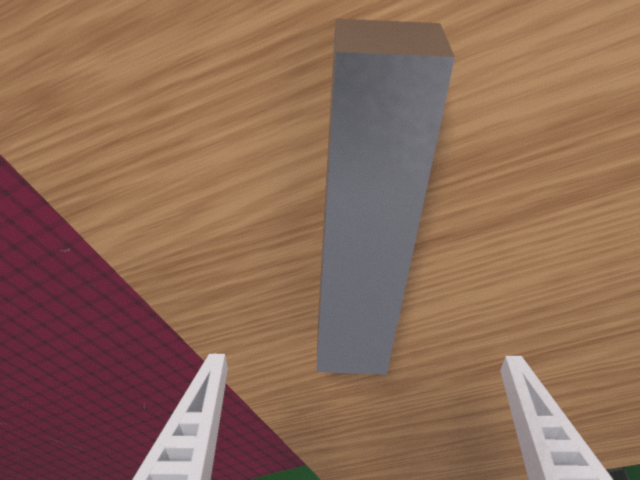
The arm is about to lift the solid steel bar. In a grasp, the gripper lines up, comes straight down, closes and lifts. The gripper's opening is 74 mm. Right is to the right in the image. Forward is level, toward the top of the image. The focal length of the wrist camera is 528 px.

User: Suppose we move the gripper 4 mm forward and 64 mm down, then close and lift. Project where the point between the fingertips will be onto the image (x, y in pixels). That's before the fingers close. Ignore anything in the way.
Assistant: [355, 204]

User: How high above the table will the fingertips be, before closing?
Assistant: 6 mm

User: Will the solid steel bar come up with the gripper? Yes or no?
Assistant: Yes

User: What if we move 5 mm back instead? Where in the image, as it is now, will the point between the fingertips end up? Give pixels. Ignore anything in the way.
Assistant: [363, 372]

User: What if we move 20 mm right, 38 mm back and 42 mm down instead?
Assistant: [406, 328]
